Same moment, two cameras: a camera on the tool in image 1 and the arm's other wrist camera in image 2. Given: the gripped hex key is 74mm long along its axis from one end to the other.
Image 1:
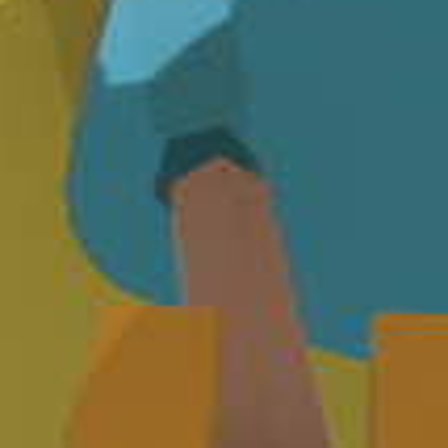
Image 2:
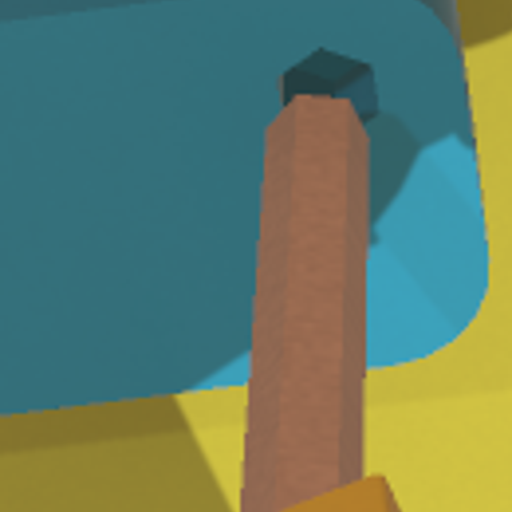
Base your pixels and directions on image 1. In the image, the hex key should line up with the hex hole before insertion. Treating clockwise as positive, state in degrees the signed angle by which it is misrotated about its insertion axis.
-15°
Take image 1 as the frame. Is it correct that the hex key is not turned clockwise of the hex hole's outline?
Yes
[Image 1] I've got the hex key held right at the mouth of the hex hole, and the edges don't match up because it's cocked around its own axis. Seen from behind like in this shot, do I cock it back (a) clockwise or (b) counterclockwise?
a
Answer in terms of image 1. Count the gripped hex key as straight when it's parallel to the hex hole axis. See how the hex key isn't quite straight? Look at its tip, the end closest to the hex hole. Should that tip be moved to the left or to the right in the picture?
Right
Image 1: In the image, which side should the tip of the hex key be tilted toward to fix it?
Right
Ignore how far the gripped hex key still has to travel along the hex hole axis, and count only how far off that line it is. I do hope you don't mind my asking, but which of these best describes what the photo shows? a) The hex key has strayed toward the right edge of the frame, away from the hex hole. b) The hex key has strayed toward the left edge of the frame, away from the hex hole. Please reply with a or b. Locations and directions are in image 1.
a
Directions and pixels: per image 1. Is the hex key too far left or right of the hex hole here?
right
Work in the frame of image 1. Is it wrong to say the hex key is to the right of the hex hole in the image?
No
